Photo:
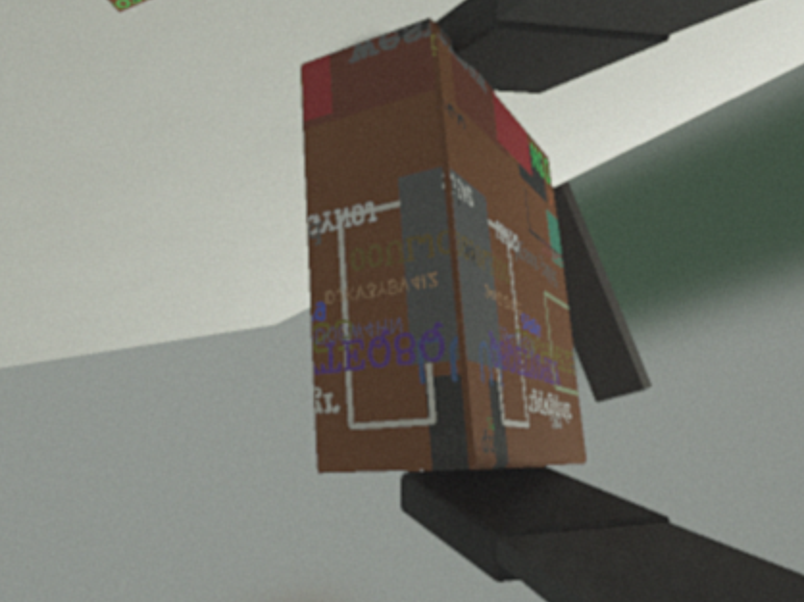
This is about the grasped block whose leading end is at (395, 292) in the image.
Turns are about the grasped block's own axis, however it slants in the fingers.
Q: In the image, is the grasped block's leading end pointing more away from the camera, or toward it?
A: away
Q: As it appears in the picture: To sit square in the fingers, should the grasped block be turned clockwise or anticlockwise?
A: anticlockwise
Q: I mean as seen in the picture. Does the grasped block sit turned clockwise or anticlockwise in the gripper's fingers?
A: clockwise
